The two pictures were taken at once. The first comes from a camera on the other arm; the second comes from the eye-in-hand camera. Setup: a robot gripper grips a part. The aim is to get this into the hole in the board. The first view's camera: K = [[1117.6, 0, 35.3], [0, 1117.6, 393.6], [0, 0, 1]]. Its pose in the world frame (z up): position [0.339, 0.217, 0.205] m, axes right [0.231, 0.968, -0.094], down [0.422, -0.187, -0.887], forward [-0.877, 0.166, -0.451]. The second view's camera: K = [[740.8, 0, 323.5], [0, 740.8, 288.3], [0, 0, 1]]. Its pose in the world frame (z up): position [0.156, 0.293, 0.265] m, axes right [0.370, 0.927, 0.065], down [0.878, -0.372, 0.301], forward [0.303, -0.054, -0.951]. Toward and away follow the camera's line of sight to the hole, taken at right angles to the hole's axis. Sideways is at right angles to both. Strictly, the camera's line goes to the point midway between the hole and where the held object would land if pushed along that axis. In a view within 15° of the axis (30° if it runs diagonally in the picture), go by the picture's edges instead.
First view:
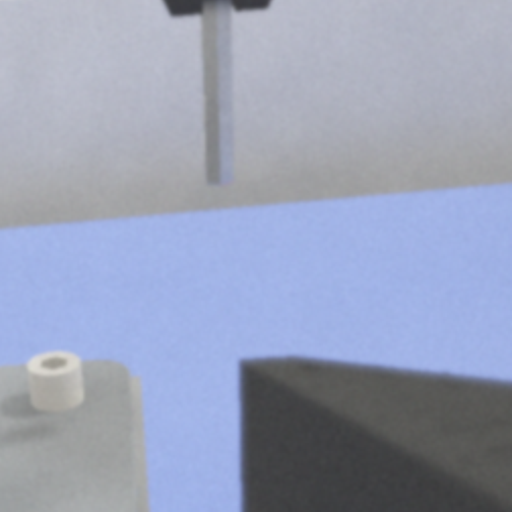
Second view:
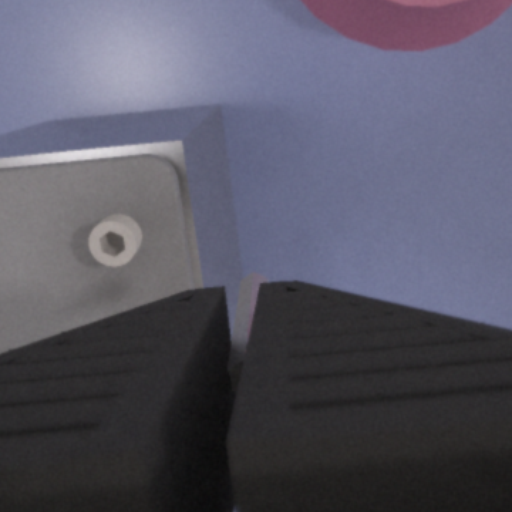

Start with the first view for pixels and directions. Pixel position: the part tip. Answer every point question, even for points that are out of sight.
(219, 181)
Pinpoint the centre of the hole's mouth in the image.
(53, 363)
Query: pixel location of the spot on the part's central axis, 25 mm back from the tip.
(215, 6)
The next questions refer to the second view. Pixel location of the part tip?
(254, 285)
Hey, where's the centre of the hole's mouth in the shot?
(112, 244)
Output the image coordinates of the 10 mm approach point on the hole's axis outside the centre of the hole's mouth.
(100, 257)
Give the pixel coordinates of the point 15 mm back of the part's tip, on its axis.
(252, 319)
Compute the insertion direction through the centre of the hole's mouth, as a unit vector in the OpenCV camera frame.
[-0.07, -0.30, 0.95]
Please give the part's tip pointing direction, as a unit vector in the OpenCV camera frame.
[-0.06, -0.30, 0.95]
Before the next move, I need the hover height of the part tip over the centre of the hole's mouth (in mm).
29.2 mm
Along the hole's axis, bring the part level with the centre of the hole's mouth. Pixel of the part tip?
(258, 240)
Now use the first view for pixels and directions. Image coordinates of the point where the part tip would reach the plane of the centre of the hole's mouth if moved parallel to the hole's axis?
(223, 358)
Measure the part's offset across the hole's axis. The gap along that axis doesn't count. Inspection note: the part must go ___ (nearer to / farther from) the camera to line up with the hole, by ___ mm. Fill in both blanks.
Farther from, 2.2 mm
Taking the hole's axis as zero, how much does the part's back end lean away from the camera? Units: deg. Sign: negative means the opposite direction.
0
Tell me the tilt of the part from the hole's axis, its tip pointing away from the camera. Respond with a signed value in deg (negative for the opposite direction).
0
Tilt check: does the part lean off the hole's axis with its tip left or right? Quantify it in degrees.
0°
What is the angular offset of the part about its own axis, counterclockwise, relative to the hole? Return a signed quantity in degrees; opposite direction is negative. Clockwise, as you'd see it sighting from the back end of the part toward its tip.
-1
